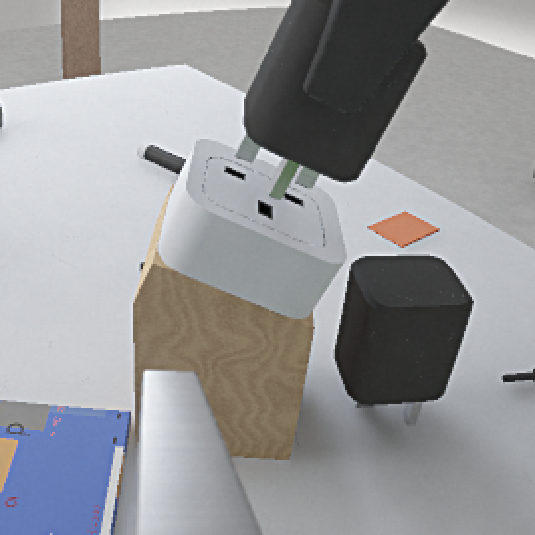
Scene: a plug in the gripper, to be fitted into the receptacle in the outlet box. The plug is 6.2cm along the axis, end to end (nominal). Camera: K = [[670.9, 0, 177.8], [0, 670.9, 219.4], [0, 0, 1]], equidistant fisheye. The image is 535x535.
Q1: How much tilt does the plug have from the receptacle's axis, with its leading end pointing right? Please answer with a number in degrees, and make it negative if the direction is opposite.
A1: 0
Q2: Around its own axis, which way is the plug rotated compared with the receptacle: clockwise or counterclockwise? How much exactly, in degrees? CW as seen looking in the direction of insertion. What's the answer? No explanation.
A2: 0°
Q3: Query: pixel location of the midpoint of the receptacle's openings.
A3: (265, 199)
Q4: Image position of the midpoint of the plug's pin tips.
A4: (273, 183)
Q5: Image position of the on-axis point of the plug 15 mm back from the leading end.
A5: (294, 143)
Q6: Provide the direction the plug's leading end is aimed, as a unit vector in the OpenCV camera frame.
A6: [-0.38, 0.80, 0.47]
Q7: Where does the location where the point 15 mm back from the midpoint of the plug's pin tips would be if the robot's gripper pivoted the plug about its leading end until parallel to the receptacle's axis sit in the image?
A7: (294, 143)
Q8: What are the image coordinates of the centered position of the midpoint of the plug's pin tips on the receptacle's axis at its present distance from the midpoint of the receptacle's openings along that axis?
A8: (273, 183)
